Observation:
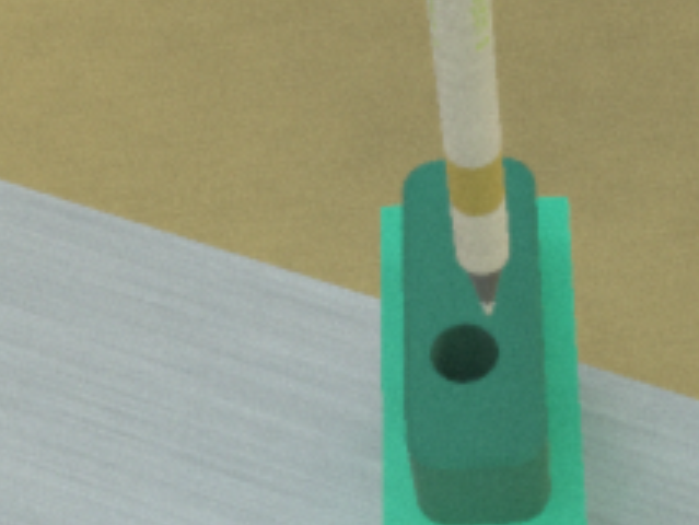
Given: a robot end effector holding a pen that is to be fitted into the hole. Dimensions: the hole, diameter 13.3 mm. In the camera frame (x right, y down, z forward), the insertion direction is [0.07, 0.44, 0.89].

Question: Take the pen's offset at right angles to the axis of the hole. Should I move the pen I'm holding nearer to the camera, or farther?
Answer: I should move it farther.
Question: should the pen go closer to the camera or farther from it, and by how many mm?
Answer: farther from the camera, 8.0 mm
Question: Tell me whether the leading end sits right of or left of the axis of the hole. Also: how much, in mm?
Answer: right, 5.2 mm
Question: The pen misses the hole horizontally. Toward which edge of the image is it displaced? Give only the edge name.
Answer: right
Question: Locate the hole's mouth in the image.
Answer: (464, 353)
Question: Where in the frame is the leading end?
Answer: (488, 312)
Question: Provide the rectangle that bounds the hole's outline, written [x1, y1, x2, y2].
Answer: [430, 323, 498, 383]
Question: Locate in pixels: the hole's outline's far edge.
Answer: (461, 324)
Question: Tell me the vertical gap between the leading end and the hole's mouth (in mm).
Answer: 26.7 mm
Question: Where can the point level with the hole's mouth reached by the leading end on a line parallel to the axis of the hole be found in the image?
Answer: (495, 386)
